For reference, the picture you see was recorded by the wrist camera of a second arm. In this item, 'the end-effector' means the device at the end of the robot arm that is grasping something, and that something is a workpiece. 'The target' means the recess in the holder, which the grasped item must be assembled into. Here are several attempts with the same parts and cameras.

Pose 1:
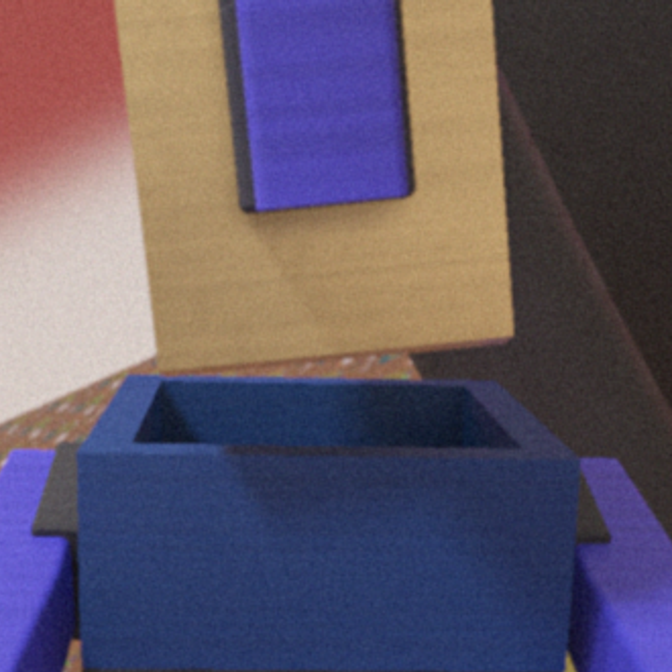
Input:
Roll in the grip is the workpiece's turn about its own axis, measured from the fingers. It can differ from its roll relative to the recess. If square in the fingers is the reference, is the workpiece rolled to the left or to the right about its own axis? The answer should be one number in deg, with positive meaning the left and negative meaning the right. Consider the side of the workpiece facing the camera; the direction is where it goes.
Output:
0
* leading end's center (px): (326, 347)
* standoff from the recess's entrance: 9.2 mm

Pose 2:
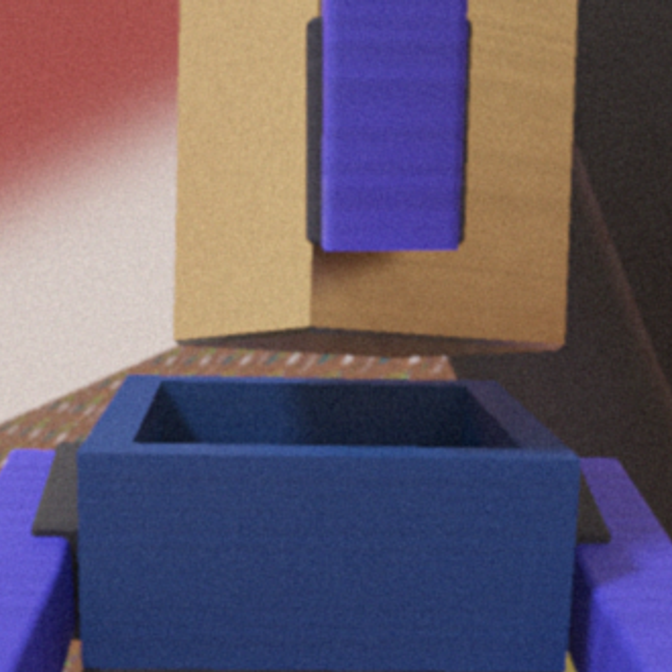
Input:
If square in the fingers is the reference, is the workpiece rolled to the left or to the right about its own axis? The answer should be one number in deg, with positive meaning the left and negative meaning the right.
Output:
-28
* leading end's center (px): (360, 347)
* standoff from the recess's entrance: 7.3 mm

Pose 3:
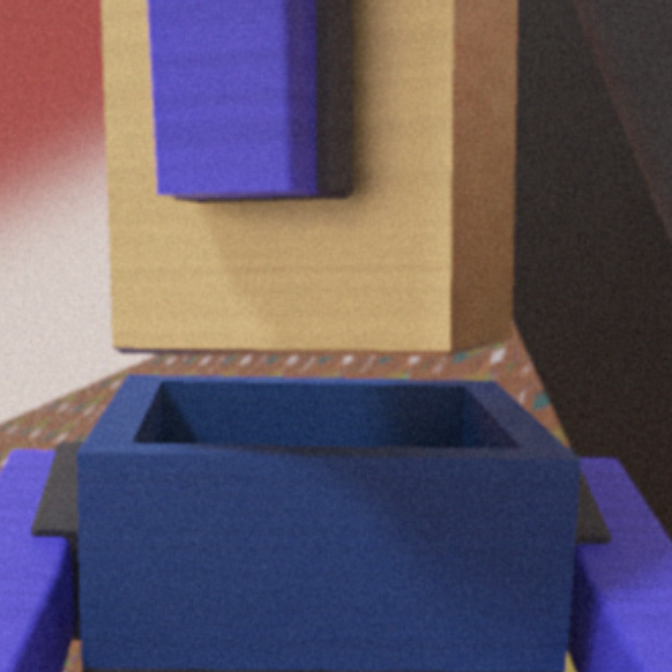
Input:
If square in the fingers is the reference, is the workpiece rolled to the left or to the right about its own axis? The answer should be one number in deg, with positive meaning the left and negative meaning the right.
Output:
0
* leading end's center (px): (327, 347)
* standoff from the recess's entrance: 9.4 mm

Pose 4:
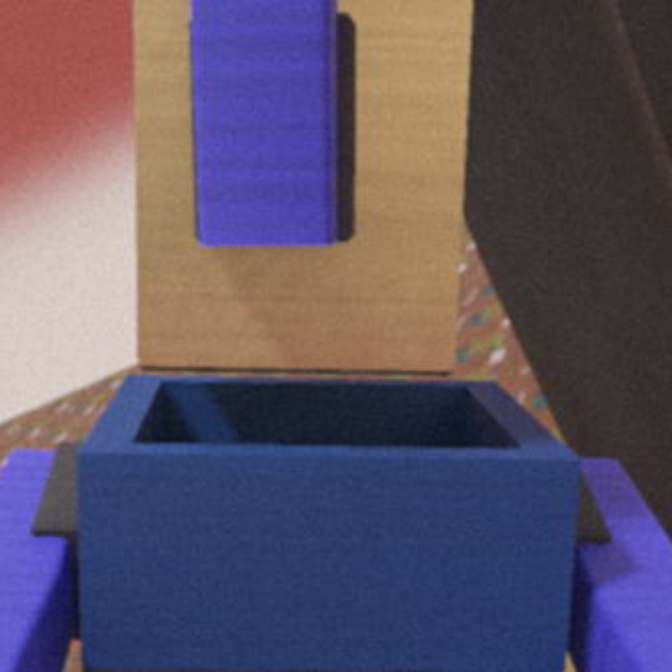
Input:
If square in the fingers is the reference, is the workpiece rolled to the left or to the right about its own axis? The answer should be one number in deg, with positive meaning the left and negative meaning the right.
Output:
-7
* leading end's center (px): (292, 352)
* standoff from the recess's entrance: 6.6 mm

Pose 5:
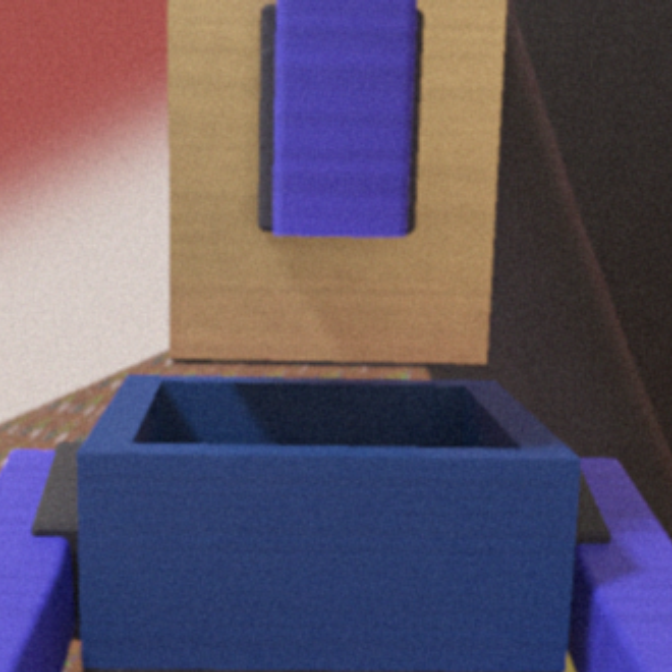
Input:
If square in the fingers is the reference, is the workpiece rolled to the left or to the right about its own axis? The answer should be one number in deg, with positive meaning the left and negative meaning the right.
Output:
0
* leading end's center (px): (321, 346)
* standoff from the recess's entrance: 7.4 mm

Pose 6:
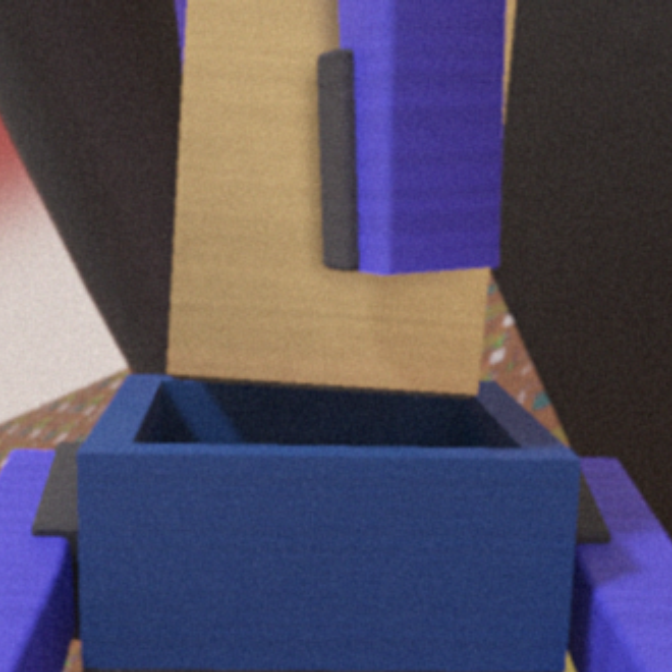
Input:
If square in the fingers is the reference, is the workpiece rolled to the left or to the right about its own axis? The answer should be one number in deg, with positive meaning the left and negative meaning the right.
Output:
+18
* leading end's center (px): (312, 375)
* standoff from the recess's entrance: 3.8 mm

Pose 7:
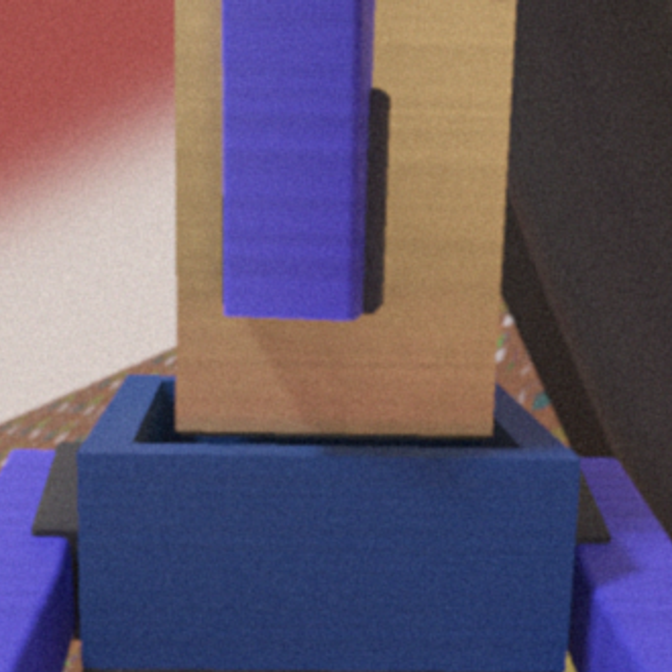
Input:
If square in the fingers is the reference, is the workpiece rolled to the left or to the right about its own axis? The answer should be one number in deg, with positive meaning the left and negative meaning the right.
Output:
-10
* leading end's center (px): (327, 411)
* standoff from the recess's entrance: 0.2 mm

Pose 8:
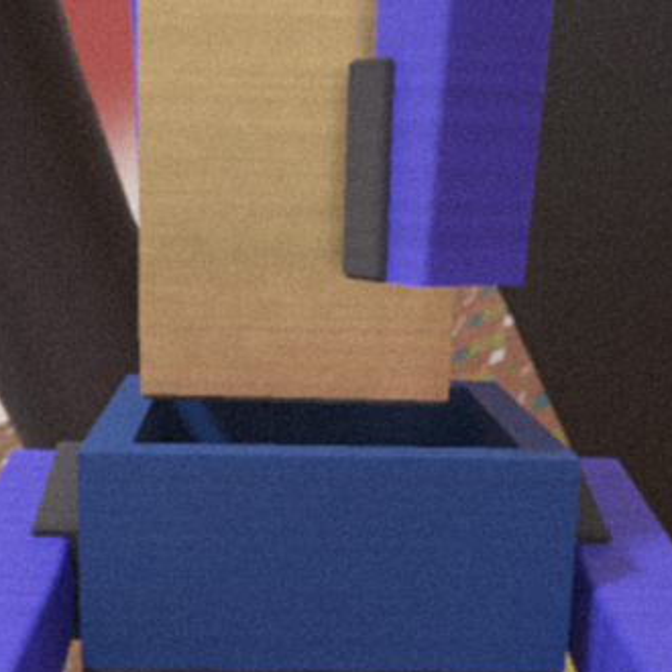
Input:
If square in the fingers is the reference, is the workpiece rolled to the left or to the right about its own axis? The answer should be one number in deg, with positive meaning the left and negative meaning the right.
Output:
+29
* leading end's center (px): (295, 379)
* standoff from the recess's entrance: 3.1 mm
